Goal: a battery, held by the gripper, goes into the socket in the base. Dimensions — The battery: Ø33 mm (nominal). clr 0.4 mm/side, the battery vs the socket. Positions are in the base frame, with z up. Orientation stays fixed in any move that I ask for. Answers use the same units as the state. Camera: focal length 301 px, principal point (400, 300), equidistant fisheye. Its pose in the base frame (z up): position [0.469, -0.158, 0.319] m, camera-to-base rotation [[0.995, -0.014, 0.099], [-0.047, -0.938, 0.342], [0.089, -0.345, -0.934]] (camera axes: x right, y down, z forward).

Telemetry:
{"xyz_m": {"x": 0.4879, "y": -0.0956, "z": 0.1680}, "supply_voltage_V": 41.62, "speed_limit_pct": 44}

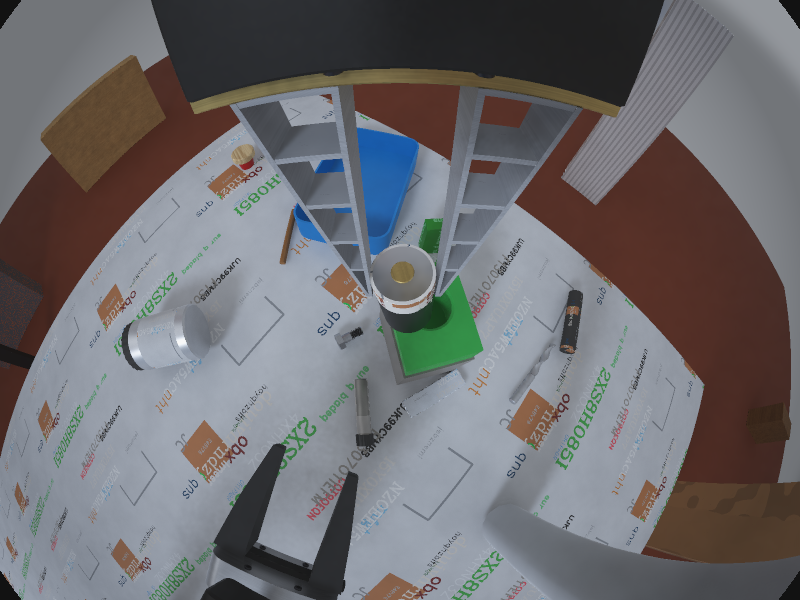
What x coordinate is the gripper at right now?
0.4879 m
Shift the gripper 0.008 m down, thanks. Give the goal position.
{"x": 0.4879, "y": -0.0956, "z": 0.1600}
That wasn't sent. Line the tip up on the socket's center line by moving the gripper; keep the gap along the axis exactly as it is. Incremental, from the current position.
{"x": 0.0168, "y": 0.0068, "z": 0.0016}
